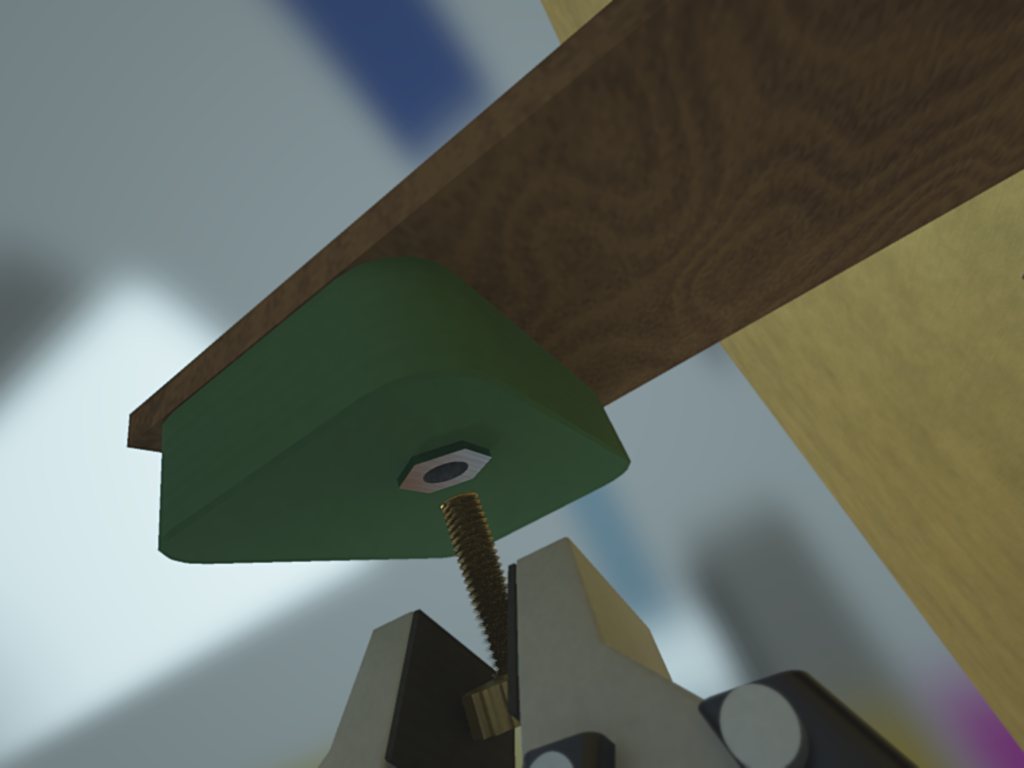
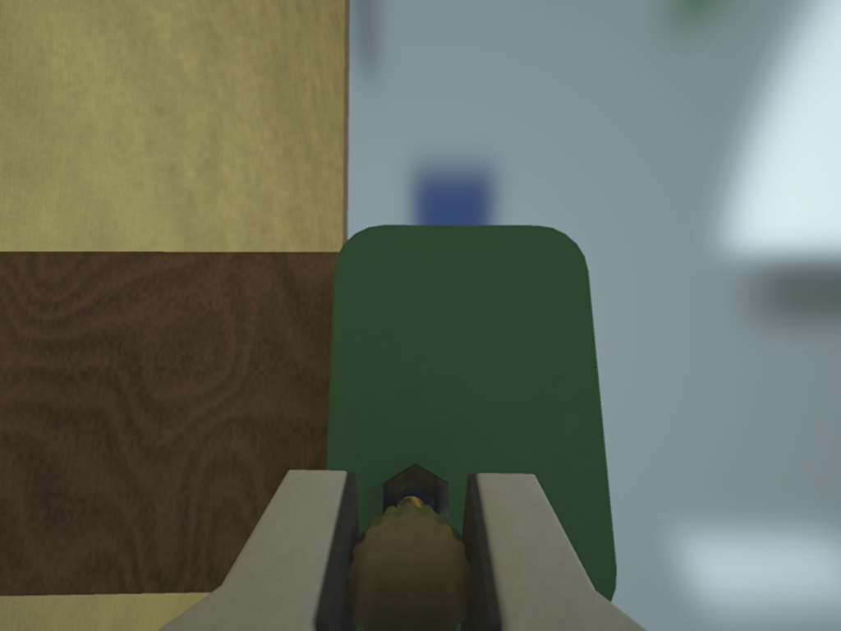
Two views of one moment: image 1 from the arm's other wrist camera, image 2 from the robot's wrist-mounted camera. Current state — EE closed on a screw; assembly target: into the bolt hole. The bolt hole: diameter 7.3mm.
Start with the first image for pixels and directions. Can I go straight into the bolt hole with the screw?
Not yet. Move the screw 0.7 mm to the left and 0.5 mm further from the camera. Then push it straight in.
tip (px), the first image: (459, 499)
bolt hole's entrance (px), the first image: (446, 472)
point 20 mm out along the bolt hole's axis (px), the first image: (485, 607)
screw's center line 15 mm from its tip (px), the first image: (492, 603)
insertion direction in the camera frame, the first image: [-0.33, -0.81, 0.48]
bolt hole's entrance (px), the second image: (415, 504)
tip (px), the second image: (411, 513)
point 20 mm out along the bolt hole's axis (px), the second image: (417, 546)
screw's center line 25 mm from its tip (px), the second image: (410, 571)
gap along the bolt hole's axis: 4.9 mm
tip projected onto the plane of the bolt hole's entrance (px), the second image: (411, 505)
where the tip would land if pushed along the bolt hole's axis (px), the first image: (450, 469)
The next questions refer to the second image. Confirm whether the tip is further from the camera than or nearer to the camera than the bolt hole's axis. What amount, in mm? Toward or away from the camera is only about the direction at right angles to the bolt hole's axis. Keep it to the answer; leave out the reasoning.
0.0 mm
